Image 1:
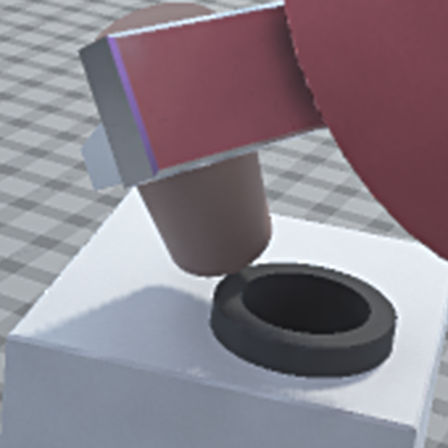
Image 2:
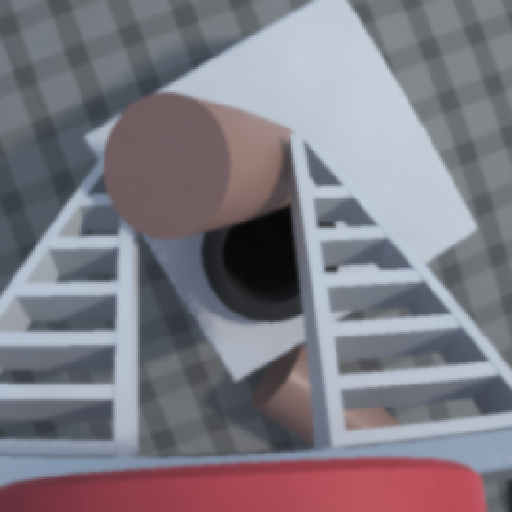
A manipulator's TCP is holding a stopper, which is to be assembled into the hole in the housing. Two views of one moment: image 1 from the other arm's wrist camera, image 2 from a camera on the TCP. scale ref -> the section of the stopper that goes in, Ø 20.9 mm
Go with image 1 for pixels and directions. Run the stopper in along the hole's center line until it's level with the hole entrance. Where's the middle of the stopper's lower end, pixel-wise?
[217, 261]

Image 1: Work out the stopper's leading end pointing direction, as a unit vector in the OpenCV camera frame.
[0.26, 0.71, 0.66]

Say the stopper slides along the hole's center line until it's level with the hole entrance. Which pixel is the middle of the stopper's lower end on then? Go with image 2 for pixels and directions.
[264, 166]

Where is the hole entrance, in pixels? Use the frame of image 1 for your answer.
[305, 302]

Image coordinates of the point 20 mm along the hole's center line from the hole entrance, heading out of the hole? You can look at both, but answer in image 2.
[285, 267]

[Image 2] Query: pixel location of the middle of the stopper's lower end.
[267, 165]

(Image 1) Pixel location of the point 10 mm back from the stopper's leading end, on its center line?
[205, 195]

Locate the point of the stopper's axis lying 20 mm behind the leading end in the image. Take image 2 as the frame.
[224, 165]

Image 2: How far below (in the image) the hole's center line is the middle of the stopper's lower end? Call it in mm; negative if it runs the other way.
-18.6

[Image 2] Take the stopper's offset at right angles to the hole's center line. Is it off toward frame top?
Yes

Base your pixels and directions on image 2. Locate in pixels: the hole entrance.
[272, 254]

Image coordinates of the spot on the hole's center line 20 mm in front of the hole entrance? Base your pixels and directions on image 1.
[322, 188]

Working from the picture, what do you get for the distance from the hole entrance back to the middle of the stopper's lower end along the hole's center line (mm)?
4.4 mm

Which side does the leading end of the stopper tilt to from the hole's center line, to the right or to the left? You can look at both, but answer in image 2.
right

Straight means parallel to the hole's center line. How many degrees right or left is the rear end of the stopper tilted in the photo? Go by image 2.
29° left.

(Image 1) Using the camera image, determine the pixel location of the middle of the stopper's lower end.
[220, 237]

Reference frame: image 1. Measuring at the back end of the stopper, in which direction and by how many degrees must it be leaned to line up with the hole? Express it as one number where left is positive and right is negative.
-18°

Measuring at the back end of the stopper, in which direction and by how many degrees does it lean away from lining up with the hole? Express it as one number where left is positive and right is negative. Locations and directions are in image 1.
+18°
